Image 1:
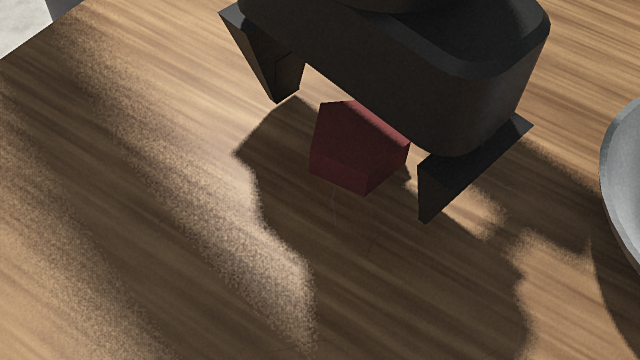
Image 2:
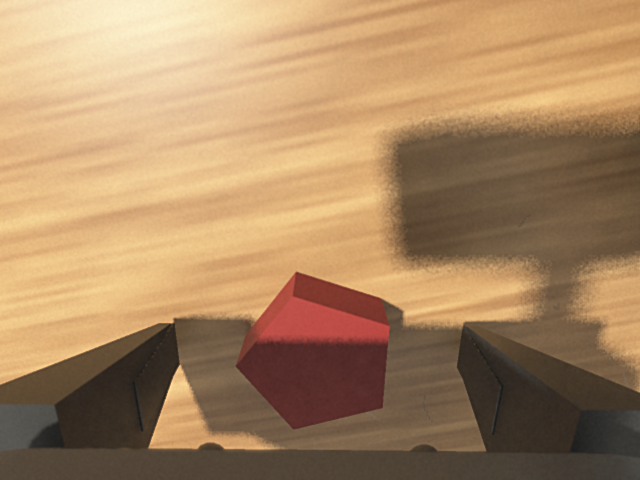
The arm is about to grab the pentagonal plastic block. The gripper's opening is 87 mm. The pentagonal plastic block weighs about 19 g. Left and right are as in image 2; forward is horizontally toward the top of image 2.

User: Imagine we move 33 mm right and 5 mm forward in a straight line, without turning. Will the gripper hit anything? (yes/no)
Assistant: yes
